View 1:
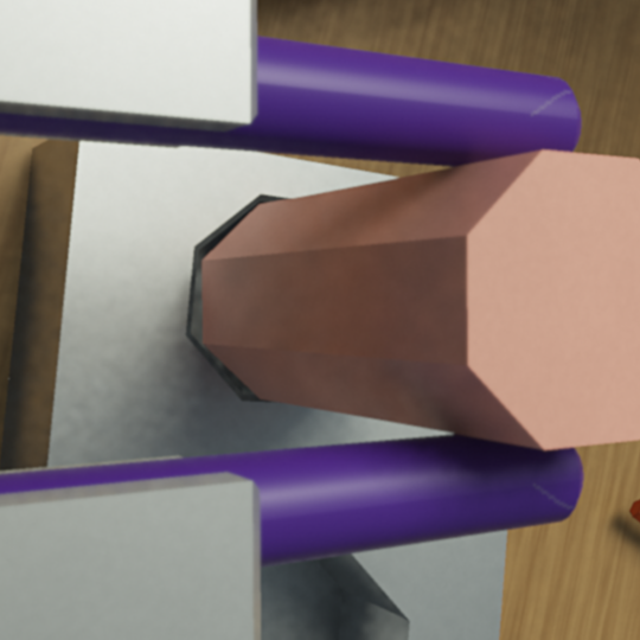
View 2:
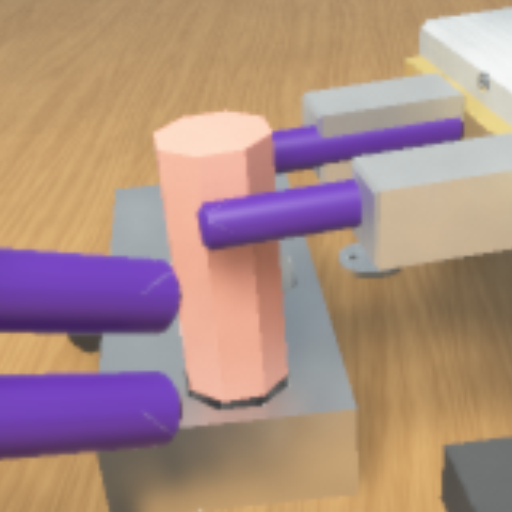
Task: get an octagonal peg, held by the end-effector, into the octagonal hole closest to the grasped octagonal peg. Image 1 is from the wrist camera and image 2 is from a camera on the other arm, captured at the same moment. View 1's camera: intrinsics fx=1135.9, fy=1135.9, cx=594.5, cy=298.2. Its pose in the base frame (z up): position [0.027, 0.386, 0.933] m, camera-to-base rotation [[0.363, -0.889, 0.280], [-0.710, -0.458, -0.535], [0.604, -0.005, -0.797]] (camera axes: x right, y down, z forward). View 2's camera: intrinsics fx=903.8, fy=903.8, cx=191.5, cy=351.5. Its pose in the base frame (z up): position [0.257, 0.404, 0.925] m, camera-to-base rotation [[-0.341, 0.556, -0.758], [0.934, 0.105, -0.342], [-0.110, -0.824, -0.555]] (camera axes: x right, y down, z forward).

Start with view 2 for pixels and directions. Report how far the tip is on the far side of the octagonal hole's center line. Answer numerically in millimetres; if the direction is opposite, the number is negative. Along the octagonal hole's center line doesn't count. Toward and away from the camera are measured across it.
0.1
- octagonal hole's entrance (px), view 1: (292, 300)
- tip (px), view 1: (298, 301)
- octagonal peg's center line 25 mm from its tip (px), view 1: (375, 300)
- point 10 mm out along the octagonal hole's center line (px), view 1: (320, 300)
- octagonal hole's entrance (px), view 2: (236, 376)
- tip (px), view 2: (236, 370)
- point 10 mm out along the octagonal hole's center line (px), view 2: (233, 348)
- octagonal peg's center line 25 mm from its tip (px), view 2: (228, 295)
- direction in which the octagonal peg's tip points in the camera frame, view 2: [0.11, 0.82, 0.56]
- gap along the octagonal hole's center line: 2.1 mm
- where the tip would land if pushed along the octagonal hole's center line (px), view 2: (236, 376)
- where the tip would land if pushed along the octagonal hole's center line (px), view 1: (292, 301)
